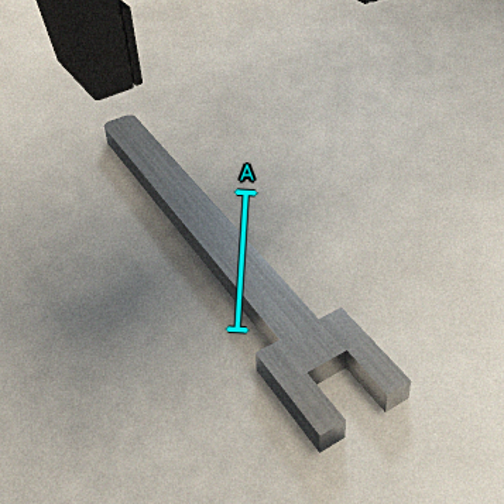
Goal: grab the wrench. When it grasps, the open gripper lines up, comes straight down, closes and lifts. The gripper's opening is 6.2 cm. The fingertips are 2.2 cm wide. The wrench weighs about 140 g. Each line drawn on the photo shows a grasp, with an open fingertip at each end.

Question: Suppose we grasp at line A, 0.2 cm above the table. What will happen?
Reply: A finger hits the wrench on the way in.
